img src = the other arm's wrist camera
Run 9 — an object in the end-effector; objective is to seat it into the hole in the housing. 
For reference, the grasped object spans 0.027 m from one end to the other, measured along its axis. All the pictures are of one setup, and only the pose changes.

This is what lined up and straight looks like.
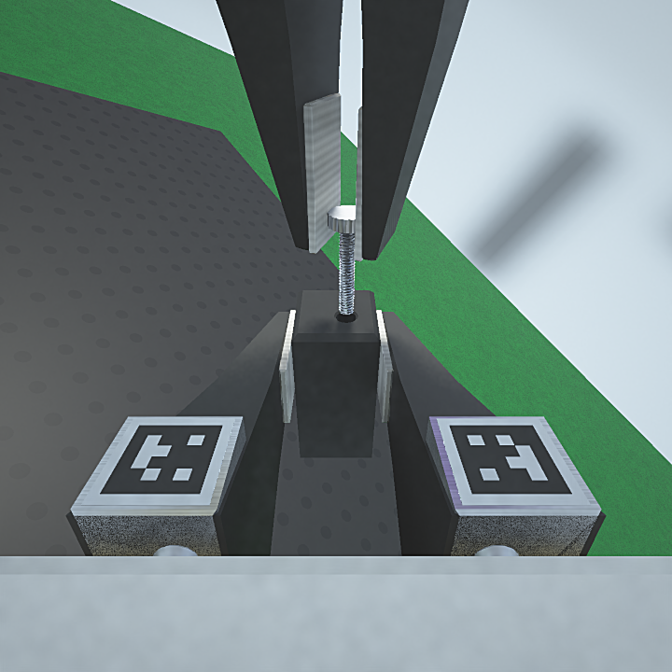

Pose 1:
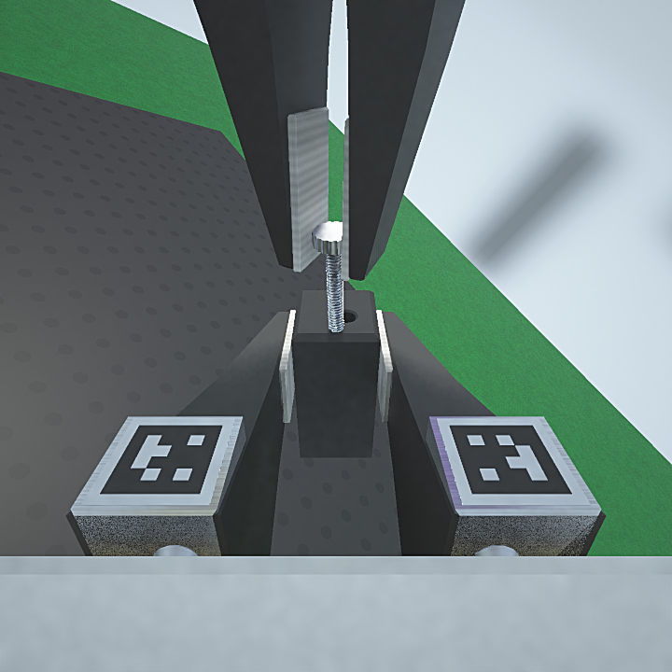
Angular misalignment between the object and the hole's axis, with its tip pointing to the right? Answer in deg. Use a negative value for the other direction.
+1
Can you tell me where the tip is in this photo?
[336, 328]

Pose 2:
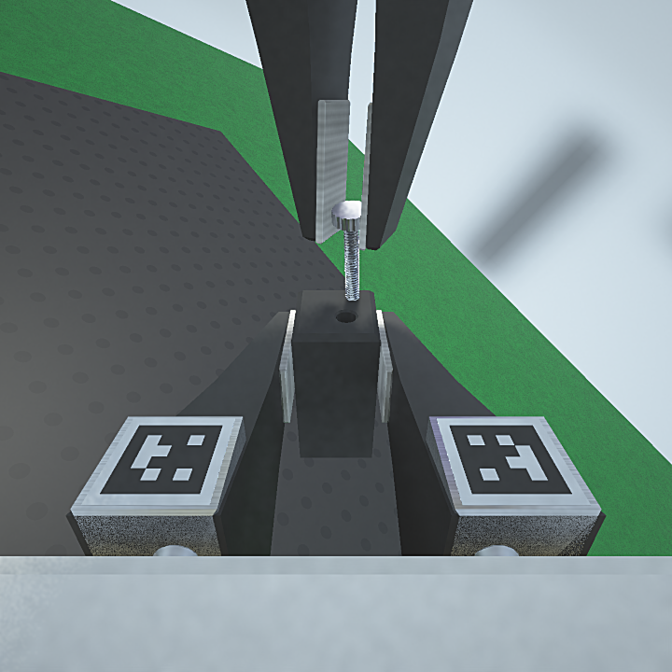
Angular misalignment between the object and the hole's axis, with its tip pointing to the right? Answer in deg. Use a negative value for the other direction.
+2
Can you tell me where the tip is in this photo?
[352, 297]

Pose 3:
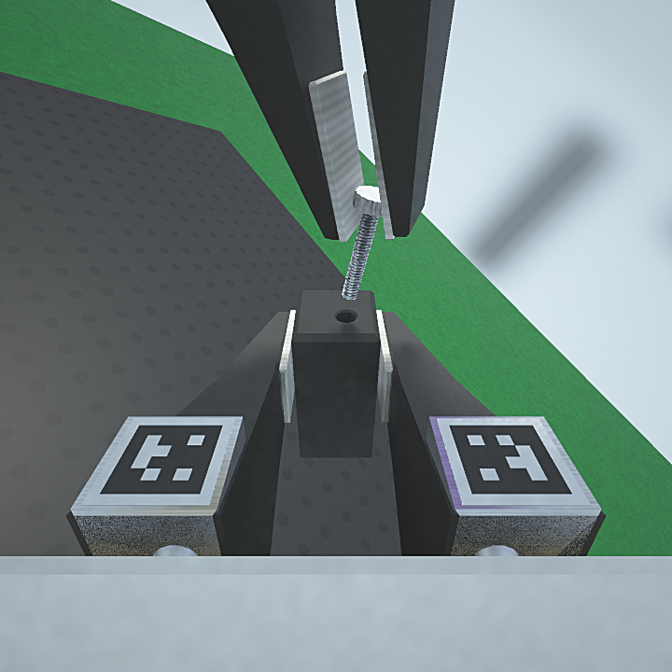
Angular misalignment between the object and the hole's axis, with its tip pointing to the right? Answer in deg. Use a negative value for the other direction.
-12
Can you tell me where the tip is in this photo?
[348, 296]

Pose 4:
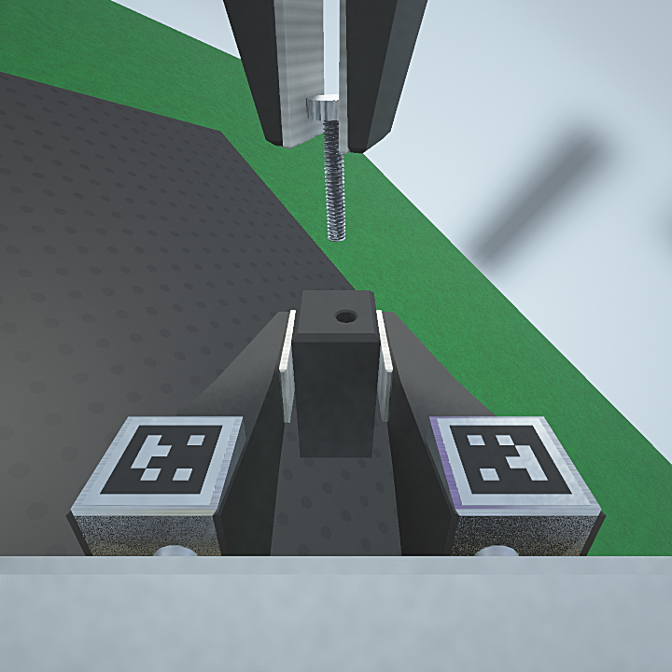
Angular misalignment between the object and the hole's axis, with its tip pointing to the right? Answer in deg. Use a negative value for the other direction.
+2
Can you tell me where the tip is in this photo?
[336, 238]

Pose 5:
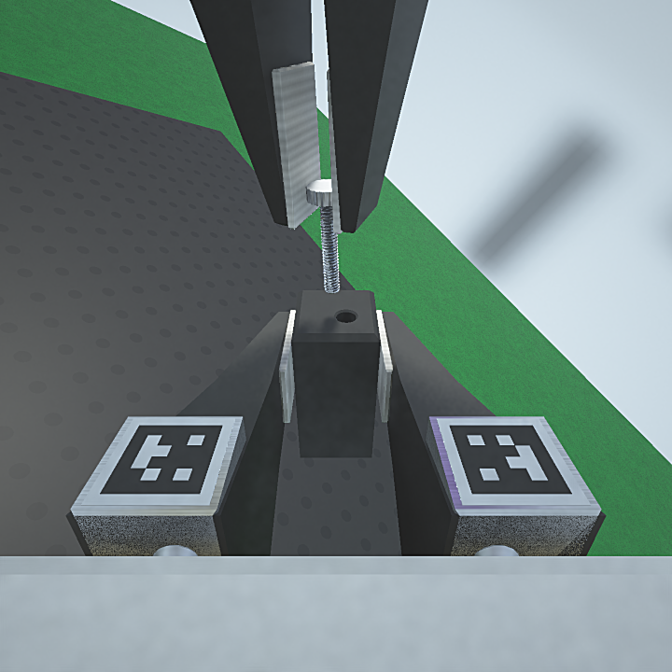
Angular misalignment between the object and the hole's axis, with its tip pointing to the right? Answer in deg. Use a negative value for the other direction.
+2
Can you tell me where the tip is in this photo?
[332, 290]

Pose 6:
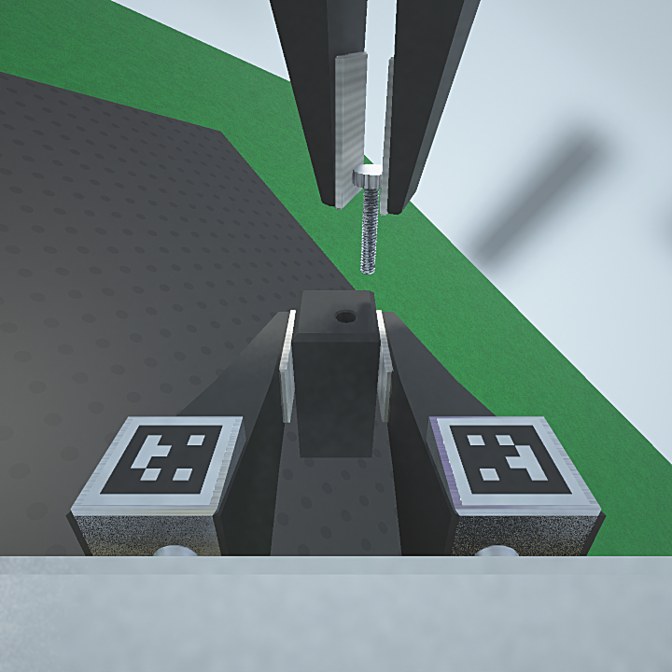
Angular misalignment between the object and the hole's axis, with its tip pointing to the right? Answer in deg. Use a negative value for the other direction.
0
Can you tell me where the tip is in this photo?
[367, 271]

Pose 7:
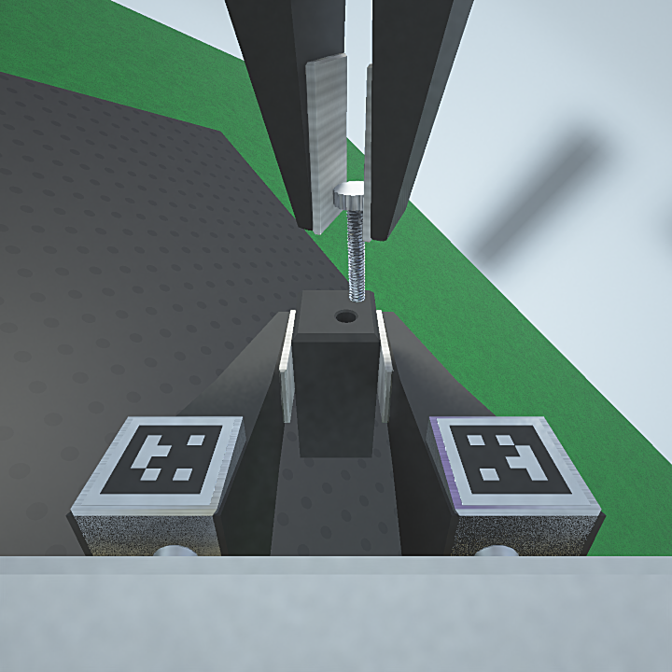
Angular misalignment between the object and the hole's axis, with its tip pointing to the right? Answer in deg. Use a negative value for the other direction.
+3
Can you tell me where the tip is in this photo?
[357, 298]
